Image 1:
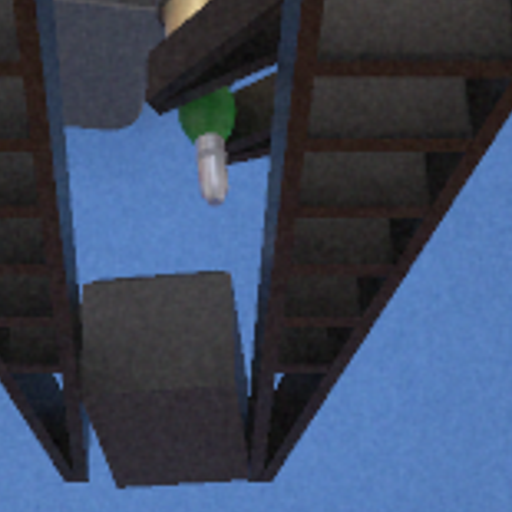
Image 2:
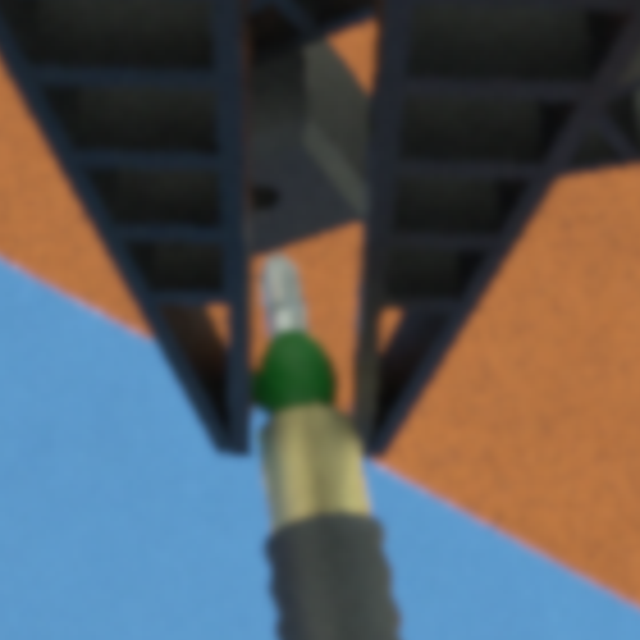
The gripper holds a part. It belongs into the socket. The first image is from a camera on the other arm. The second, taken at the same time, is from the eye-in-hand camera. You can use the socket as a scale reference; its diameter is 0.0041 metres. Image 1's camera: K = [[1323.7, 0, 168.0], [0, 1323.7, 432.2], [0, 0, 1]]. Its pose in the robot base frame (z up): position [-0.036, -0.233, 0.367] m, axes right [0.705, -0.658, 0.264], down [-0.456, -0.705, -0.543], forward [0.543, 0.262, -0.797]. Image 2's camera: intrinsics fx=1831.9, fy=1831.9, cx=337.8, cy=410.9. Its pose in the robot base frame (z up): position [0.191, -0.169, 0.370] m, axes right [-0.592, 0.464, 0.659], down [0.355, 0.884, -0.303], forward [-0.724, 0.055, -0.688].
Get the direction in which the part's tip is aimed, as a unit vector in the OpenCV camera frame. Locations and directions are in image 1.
[0.07, 0.93, -0.37]
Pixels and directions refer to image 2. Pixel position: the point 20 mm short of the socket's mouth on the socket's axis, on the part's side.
(266, 371)
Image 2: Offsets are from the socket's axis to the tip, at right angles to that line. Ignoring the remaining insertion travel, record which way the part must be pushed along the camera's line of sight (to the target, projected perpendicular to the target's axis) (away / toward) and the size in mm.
Away, 6.4 mm
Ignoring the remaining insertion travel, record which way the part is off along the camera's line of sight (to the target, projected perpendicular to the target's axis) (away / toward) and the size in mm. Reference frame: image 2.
Toward, 6.4 mm
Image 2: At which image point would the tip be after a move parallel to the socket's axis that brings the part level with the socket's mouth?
(271, 157)
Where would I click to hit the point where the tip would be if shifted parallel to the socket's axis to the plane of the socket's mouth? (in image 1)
(218, 286)
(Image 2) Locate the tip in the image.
(276, 259)
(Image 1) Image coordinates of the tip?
(215, 202)
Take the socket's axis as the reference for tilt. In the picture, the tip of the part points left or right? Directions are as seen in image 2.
left
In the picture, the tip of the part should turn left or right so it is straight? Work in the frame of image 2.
right
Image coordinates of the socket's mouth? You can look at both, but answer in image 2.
(259, 198)
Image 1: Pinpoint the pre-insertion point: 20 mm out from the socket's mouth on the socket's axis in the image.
(176, 173)
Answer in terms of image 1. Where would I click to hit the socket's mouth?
(179, 307)
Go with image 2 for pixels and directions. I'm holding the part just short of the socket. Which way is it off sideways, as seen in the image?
Right.
